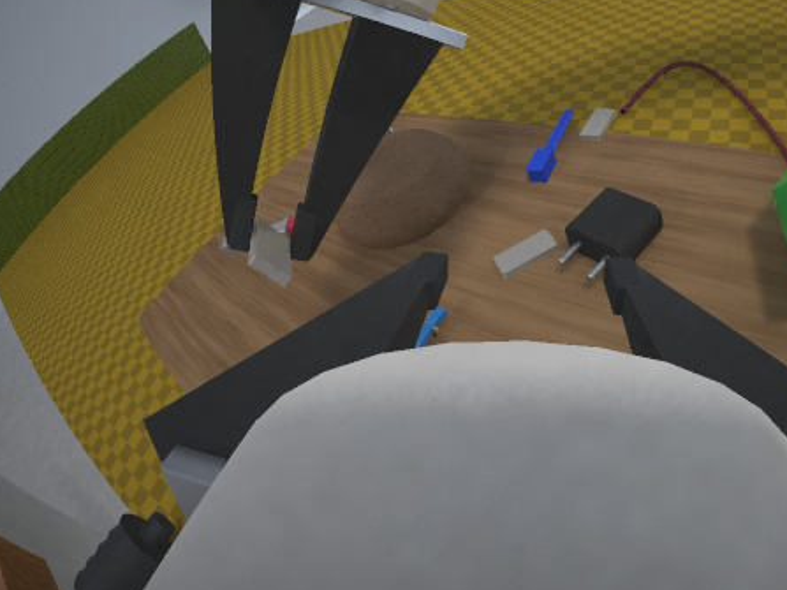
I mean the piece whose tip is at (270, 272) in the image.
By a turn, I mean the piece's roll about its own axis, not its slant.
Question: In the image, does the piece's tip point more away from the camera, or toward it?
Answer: Toward
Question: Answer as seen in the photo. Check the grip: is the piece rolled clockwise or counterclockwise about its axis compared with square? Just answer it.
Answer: Clockwise
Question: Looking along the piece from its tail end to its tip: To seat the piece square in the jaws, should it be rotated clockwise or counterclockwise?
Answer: Clockwise
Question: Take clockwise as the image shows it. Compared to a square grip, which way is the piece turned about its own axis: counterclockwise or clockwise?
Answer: Clockwise
